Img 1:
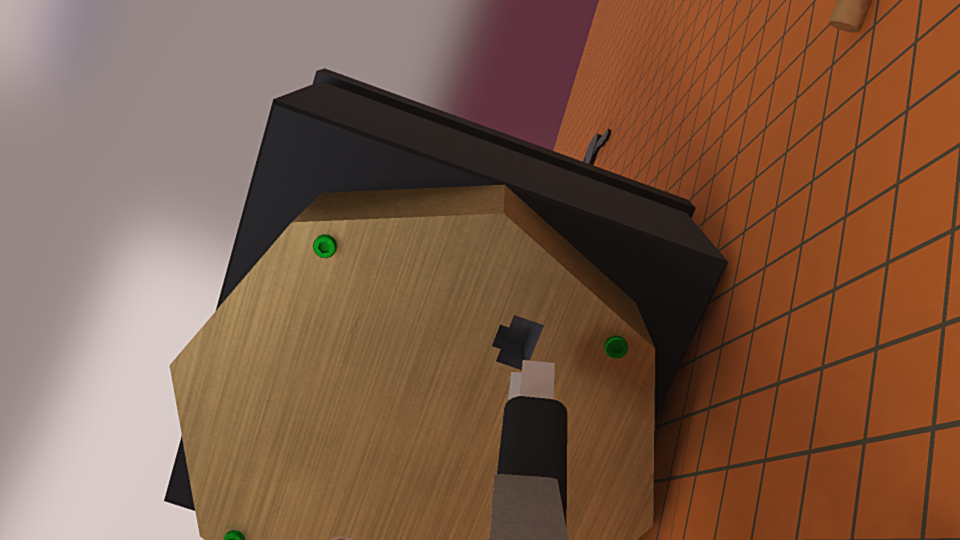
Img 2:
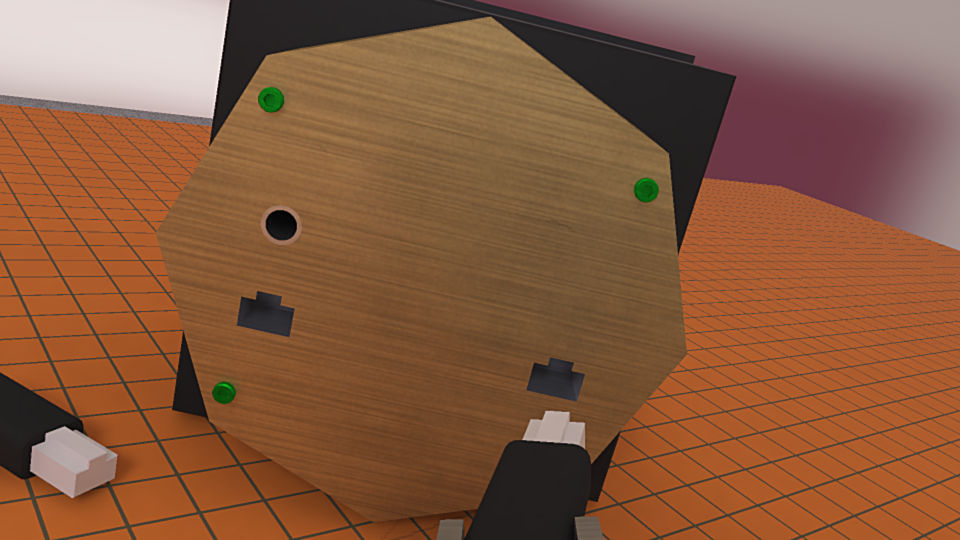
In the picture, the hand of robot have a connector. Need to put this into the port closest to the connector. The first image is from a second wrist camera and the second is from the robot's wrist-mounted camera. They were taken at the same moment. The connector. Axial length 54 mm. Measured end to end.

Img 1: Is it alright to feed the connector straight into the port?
Not yet. Swing the connector's tail end 4.2° to the right and 12.2° toward the viewer, pivoting on its leading end. Twist it 15.9° clockwise, as seen from its tail end. Move the connector 3.3 mm to the left and 1.4 mm toward the viewer. Then slide it straight in.
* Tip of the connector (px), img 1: (536, 383)
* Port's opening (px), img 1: (519, 343)
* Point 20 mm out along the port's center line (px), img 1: (520, 380)
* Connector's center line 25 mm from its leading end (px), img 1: (531, 466)
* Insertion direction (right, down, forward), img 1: [0.04, -0.30, 0.95]
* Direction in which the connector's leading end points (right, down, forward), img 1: [0.10, -0.50, 0.86]
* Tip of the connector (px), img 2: (558, 434)
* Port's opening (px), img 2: (555, 382)
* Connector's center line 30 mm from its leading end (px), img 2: (534, 508)
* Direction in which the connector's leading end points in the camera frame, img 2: [0.23, -0.26, 0.94]
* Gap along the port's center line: 18.8 mm
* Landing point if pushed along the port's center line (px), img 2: (551, 395)
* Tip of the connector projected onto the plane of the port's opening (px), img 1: (534, 348)
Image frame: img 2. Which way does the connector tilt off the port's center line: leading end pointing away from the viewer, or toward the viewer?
Away
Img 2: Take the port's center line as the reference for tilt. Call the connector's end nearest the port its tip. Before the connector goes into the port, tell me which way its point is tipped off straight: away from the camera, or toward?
Away
